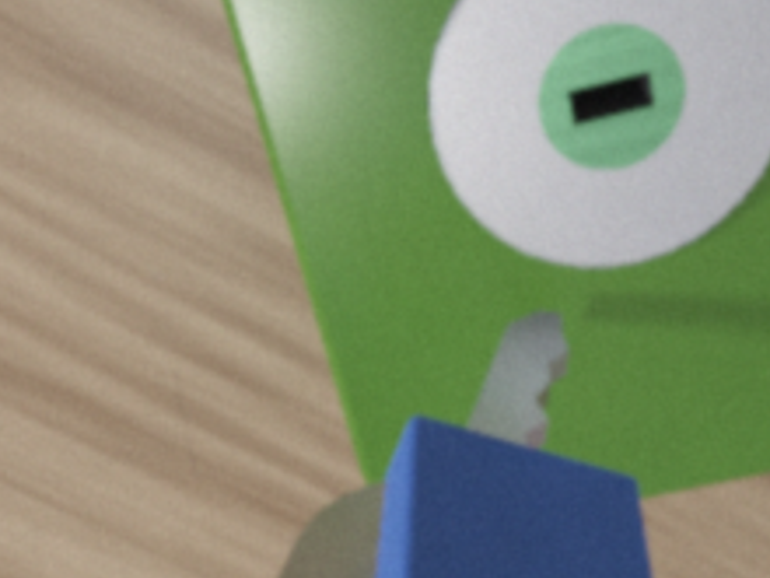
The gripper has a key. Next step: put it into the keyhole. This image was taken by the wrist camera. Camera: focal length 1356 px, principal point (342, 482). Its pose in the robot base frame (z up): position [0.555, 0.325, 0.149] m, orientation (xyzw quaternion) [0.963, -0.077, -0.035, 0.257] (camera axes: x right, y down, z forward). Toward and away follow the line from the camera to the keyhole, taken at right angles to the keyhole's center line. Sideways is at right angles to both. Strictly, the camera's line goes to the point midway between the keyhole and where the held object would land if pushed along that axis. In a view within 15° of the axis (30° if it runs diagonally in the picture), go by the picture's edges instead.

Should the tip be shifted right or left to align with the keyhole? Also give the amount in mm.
Right, 11.9 mm

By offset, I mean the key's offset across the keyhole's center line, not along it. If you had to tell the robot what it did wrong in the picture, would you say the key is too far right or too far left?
I'd say it's too far left.

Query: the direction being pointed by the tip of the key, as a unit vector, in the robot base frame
[0.31, 0.14, -0.94]

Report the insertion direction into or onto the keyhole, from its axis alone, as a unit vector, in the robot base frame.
[0.00, 0.00, -1.00]

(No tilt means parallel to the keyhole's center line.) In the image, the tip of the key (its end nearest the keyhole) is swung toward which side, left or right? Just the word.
right

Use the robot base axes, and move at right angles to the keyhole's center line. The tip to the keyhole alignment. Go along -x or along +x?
+x

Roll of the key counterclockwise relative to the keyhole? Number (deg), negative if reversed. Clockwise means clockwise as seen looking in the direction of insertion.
-15

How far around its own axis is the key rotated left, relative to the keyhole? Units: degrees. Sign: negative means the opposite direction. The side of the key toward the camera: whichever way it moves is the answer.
-15

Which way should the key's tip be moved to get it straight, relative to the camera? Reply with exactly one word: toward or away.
away

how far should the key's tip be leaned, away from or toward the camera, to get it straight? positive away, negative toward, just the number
+4°

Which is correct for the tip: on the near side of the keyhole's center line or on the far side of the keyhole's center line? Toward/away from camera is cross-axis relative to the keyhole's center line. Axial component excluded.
Far side
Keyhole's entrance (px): (611, 98)
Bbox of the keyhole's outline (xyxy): [567, 70, 655, 126]
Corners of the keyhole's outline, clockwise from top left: (567, 91), (649, 70), (655, 105), (573, 126)
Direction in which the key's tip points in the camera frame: [0.31, -0.63, 0.71]
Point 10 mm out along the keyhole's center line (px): (629, 130)
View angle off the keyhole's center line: 17°
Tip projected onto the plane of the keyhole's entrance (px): (548, 318)
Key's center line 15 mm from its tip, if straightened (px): (568, 395)
